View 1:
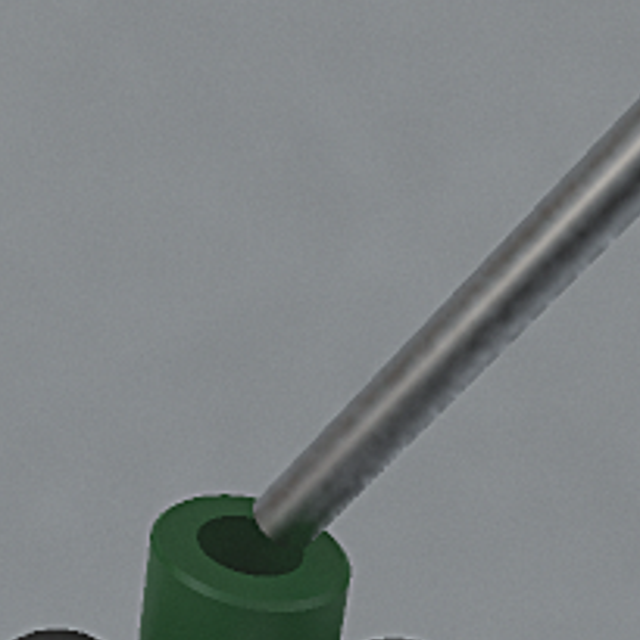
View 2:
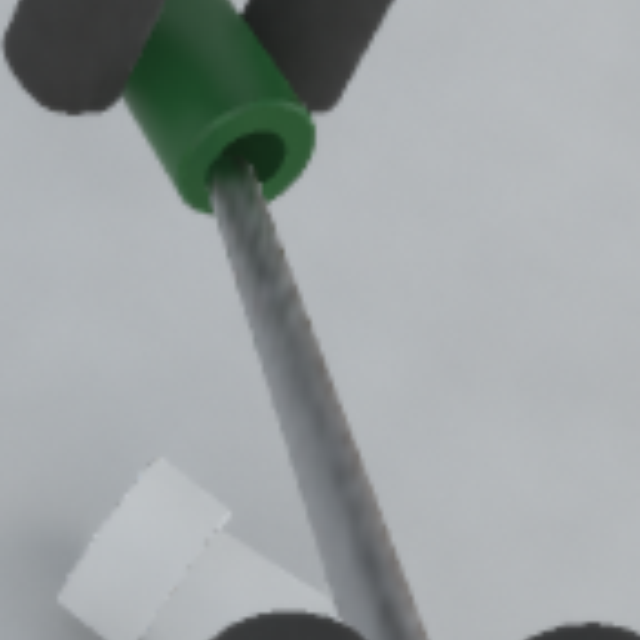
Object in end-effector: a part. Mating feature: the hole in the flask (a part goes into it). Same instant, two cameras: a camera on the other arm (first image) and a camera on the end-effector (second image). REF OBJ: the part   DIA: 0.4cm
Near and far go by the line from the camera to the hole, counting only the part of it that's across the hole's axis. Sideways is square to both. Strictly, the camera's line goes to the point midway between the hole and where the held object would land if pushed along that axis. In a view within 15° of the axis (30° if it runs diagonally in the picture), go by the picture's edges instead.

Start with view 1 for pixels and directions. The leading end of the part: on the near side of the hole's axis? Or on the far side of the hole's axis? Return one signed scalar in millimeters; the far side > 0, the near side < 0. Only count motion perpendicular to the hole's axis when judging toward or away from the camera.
1
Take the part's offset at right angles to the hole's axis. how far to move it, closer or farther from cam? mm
closer, 1 mm
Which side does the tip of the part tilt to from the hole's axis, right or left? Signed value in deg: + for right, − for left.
-27
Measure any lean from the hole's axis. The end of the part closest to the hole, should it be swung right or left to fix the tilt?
It should be swung right.
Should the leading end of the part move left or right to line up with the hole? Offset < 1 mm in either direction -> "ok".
left
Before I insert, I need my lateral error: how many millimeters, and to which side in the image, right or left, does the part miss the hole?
2 mm, right
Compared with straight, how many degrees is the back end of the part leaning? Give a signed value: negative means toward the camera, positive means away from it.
-9°
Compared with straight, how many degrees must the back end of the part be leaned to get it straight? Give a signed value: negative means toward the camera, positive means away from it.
+9°
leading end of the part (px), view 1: (280,523)
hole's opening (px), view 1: (249,545)
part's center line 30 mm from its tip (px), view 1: (609,188)
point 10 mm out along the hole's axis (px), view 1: (269,403)
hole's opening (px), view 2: (249,162)
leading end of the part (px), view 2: (230,179)
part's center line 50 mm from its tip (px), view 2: (348,526)
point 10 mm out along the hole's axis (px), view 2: (305,250)
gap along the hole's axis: 1 mm
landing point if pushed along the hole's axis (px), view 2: (224,169)
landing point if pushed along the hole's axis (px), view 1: (278,539)
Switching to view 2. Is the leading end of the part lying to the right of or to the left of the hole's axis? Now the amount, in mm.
left, 2 mm
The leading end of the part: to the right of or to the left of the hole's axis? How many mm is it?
left, 2 mm
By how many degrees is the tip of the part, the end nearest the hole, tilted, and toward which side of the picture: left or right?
5° to the right
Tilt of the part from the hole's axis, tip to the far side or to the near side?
far side
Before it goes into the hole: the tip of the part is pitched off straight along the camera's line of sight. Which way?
Away from the lens
